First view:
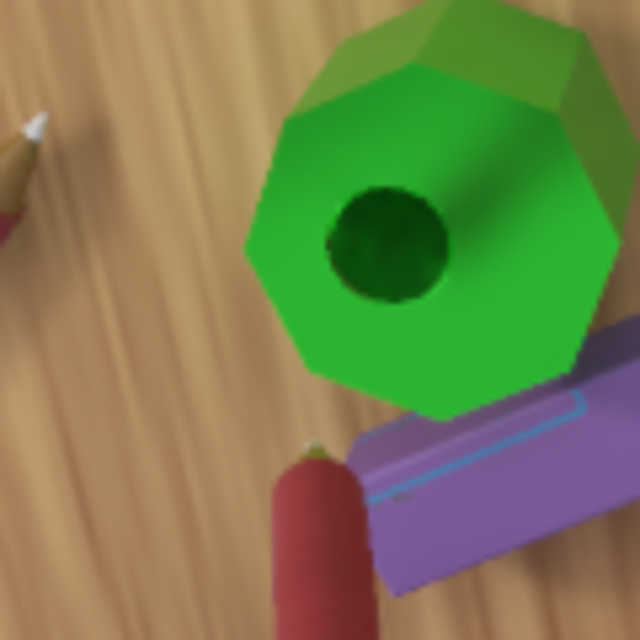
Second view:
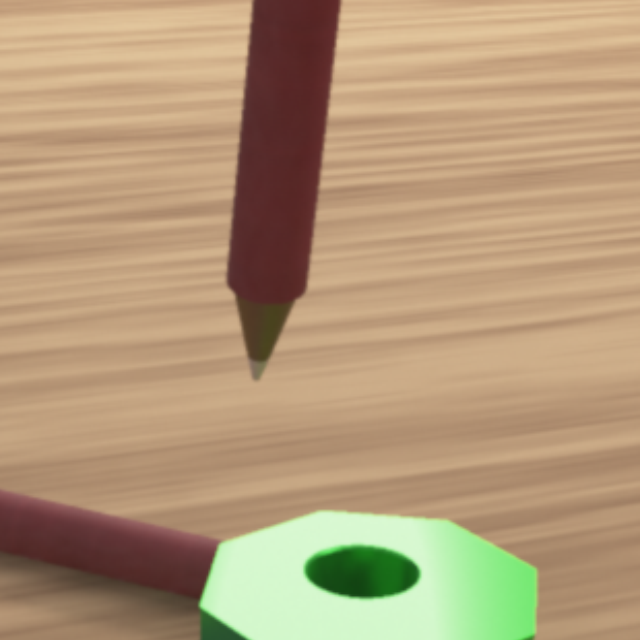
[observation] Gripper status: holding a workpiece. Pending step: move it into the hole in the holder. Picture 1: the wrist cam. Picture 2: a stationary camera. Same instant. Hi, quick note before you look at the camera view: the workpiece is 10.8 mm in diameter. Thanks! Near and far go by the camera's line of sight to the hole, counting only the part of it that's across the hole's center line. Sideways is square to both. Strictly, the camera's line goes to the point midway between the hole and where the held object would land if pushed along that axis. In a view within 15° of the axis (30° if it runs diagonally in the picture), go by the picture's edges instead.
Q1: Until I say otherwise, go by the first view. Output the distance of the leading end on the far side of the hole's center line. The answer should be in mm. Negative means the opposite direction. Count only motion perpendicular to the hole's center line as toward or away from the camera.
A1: 15.5
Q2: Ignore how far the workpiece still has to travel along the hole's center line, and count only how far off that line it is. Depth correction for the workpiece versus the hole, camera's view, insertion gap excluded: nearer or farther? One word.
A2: nearer
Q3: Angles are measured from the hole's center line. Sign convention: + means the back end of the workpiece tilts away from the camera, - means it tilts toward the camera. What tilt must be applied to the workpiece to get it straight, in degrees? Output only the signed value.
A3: +7
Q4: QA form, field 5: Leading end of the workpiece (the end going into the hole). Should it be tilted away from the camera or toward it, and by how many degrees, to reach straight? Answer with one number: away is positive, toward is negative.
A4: -7°
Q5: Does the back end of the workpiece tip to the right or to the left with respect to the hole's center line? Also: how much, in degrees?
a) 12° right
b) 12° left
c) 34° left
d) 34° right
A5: a
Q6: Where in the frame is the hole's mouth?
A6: (390, 247)
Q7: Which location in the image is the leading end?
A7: (314, 444)
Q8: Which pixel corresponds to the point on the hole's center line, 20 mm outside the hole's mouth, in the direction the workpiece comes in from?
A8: (361, 304)
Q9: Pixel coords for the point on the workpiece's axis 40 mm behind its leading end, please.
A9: (325, 603)
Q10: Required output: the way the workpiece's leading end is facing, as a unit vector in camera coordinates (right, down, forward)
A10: [-0.04, -0.36, 0.93]
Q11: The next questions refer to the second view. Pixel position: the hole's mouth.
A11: (362, 571)
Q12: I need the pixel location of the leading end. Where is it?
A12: (256, 378)
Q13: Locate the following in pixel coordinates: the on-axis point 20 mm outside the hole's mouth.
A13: (368, 440)
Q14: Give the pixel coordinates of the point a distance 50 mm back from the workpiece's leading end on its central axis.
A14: (291, 49)
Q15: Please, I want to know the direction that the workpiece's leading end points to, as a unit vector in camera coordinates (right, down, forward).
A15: [-0.11, 0.83, 0.55]
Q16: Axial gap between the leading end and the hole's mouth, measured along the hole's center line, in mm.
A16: 28.2 mm
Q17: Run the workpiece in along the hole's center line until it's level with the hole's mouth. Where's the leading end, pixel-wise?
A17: (250, 564)
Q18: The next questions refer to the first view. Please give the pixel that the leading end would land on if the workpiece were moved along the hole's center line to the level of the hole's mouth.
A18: (357, 353)
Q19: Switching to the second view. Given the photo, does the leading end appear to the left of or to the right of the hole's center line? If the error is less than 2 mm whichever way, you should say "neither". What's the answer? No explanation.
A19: Left
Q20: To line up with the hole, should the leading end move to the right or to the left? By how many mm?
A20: Right, 15.6 mm
